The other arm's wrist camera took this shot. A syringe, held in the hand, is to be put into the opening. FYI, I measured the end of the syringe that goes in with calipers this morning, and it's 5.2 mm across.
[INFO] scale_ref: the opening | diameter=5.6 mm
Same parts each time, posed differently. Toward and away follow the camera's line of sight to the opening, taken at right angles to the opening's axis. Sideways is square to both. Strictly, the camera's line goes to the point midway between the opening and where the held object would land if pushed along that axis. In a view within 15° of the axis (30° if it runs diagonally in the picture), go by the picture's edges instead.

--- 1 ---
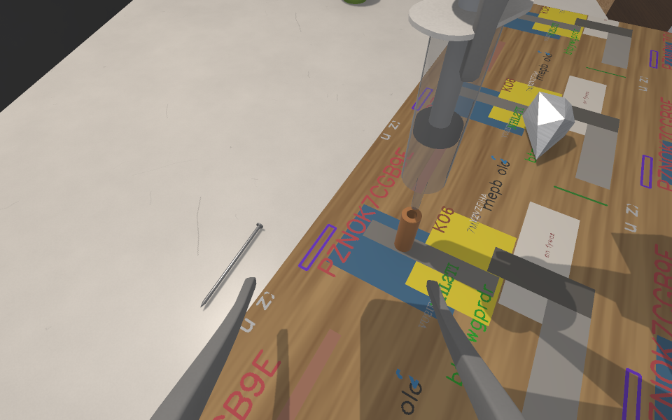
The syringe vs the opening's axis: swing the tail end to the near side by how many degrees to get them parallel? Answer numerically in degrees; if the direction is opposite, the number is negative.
0
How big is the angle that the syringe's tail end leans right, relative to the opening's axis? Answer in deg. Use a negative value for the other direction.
0

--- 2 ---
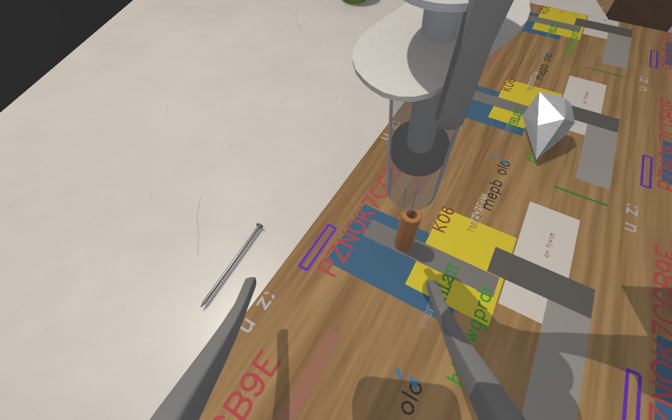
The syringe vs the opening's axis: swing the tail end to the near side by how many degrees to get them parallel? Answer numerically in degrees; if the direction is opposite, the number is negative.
-15
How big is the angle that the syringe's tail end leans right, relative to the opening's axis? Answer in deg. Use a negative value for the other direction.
-2

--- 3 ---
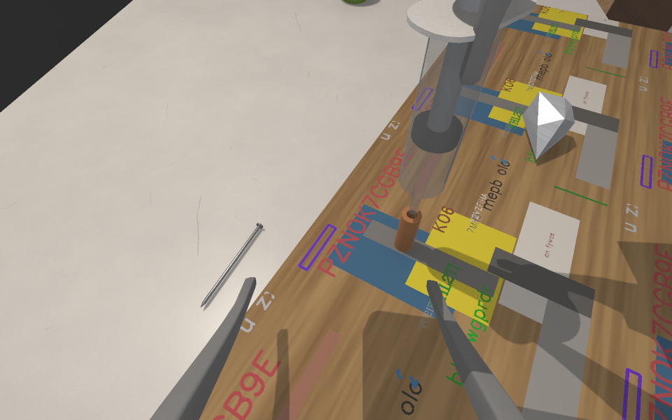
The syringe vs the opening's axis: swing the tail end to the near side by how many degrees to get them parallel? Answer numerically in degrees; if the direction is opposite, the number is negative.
0
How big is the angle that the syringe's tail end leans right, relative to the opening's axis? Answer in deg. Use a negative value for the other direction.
0

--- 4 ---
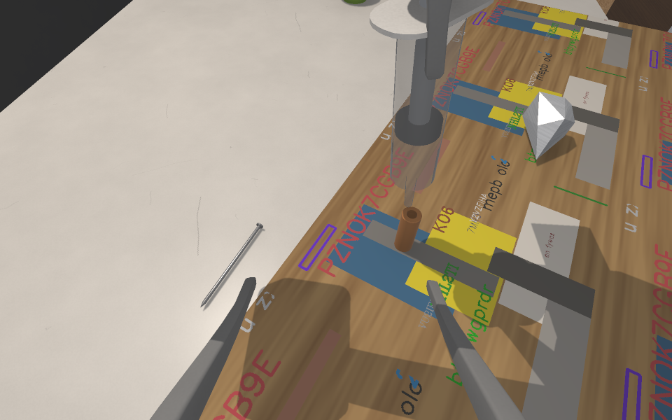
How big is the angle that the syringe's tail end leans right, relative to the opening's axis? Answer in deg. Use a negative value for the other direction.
-5

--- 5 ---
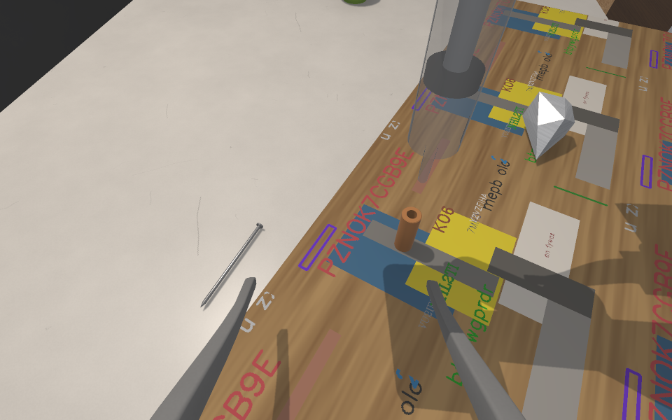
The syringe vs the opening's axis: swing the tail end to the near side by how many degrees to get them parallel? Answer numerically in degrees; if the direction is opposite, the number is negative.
0
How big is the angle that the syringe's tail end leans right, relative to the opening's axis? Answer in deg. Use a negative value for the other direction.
0

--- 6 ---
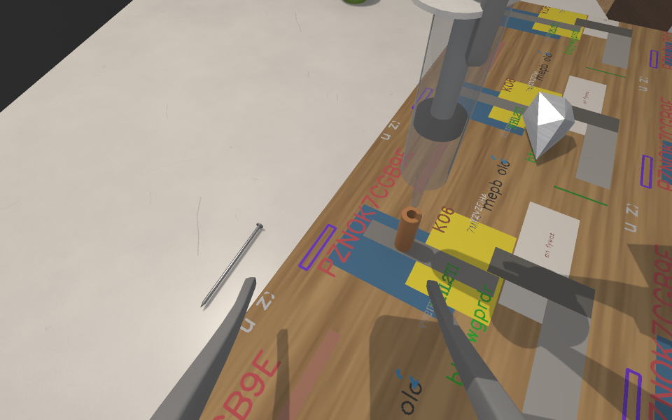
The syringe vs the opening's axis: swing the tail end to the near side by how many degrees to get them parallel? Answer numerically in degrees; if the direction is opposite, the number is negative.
0
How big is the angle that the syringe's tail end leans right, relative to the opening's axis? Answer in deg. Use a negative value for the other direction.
0

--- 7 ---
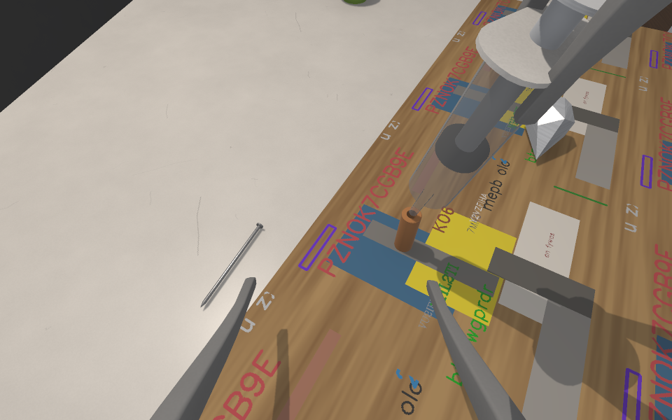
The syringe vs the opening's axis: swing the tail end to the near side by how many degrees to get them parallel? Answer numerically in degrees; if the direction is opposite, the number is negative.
-5
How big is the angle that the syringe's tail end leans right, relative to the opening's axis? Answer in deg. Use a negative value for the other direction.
11

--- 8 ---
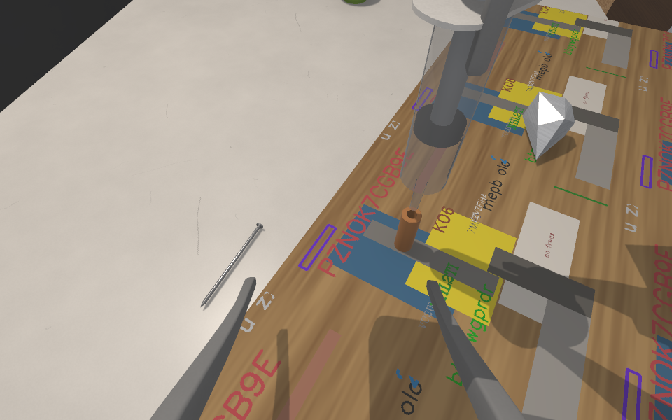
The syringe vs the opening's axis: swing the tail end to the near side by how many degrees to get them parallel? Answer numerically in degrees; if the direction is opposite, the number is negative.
0
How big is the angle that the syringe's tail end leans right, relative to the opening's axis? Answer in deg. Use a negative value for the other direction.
1
